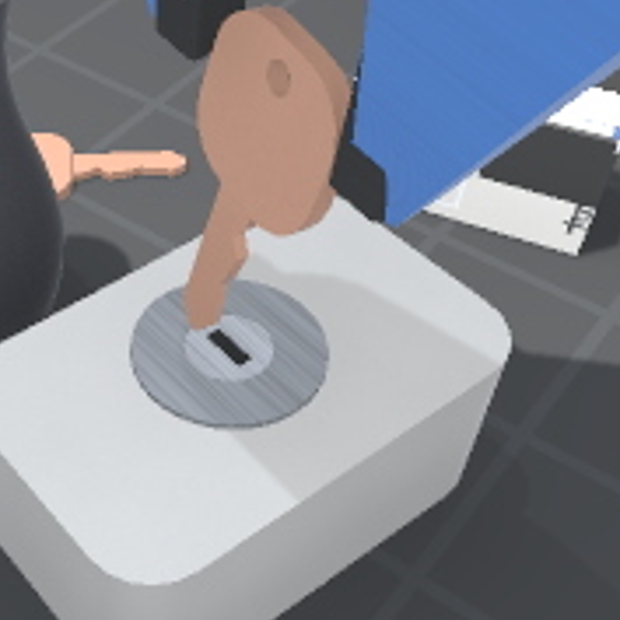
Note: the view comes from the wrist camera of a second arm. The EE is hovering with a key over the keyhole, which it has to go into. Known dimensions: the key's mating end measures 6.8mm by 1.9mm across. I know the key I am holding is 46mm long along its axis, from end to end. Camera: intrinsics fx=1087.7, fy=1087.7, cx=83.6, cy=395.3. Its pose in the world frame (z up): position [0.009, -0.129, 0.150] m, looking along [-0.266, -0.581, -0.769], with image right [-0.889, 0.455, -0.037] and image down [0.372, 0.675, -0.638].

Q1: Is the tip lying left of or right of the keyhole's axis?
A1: left
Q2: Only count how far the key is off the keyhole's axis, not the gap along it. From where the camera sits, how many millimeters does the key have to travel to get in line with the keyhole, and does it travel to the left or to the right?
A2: 4.6 mm, to the right
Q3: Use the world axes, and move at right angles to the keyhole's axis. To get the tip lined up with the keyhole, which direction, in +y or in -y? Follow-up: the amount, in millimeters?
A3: -y, 1.2 mm
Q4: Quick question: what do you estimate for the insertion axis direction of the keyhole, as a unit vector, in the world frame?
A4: [0.00, 0.00, -1.00]
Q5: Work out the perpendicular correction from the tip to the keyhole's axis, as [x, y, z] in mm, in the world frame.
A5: [-6.5, -1.2, 0.0]
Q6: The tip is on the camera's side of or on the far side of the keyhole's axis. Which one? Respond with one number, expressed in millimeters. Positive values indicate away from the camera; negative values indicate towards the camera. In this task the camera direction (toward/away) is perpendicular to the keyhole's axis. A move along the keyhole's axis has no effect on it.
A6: -4.7
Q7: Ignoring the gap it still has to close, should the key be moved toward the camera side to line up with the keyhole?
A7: No
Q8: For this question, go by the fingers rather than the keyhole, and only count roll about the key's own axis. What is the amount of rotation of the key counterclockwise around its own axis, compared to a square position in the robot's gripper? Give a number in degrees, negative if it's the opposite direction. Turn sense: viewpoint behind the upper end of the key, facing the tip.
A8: -7
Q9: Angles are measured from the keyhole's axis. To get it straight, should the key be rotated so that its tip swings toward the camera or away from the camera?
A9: Toward the camera
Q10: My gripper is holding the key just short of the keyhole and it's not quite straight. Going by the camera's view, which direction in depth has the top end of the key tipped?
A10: Toward the camera
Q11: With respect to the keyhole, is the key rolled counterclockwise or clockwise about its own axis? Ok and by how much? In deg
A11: clockwise, 6°
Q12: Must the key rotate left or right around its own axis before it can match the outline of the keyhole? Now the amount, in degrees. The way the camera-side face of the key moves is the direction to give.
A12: right, 6°
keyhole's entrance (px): (228, 347)
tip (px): (197, 323)
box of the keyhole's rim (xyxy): [205, 328, 252, 366]
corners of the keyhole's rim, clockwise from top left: (205, 336), (218, 328), (252, 358), (238, 366)
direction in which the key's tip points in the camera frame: [-0.15, 0.58, 0.80]
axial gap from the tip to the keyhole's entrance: 9.4 mm
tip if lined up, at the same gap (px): (233, 301)
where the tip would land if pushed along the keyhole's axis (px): (194, 369)
